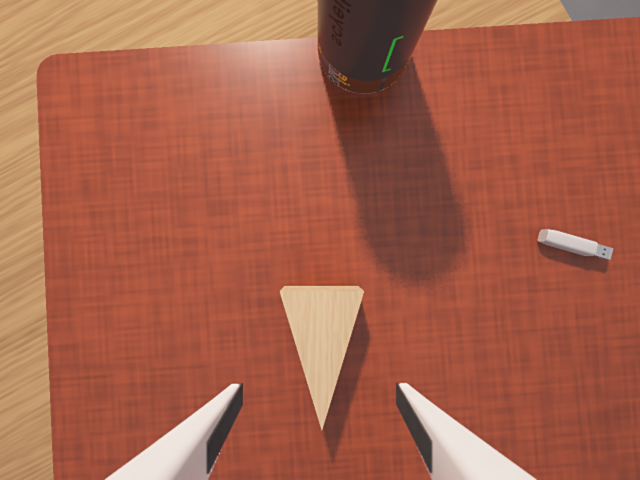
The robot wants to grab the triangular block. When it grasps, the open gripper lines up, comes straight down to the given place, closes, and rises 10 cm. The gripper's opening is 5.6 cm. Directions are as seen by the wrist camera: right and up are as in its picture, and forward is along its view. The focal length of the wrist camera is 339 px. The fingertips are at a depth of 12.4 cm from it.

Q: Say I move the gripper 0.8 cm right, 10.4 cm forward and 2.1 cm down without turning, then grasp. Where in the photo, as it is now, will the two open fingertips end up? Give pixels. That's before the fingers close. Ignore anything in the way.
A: (289, 355) and (373, 354)

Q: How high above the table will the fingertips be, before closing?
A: 1.3 cm

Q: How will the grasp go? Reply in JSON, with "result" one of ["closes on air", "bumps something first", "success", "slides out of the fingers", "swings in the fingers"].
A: {"result": "success"}

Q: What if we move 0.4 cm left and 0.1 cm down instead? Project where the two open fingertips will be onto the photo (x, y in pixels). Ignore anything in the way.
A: (231, 397) and (384, 396)

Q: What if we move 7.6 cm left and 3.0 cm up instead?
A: (34, 313) and (187, 312)
